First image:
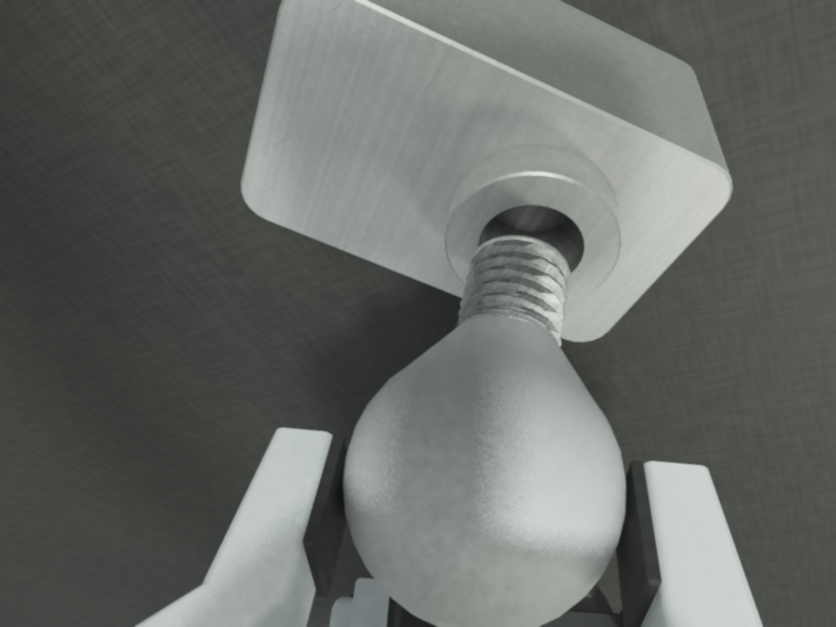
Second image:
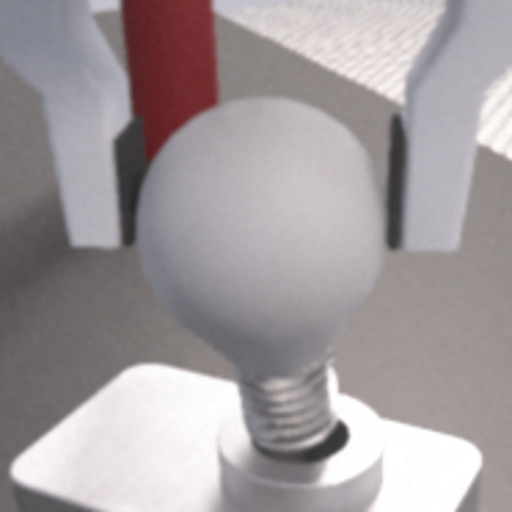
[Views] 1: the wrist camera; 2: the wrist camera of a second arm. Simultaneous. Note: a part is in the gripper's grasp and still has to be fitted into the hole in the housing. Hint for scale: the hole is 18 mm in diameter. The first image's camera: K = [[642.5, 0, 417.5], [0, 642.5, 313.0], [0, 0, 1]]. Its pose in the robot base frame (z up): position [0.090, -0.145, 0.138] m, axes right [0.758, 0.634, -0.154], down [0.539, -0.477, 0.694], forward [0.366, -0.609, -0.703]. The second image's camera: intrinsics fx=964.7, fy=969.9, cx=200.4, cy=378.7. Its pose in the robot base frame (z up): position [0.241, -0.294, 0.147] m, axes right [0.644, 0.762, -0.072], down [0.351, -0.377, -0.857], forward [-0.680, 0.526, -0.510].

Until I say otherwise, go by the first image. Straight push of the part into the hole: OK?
No. Swing the part's rear end 5° right and 9° closer to the camera, pivoting on its leading end. Shift the part 1.6 mm right and 1.1 mm closer to the camera. Then slide it straight in.
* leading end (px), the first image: (519, 267)
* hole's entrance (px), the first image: (530, 248)
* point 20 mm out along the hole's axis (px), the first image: (526, 331)
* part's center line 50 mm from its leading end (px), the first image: (466, 566)
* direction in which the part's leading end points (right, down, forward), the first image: [0.22, -0.79, 0.57]
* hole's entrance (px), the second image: (300, 434)
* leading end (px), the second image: (290, 419)
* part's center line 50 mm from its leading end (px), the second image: (251, 160)
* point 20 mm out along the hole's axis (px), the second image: (298, 334)
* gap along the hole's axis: 3.8 mm
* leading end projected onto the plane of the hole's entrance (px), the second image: (291, 437)
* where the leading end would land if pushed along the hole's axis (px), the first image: (520, 253)
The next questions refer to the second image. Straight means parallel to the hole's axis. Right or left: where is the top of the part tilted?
left
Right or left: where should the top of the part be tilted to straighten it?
right
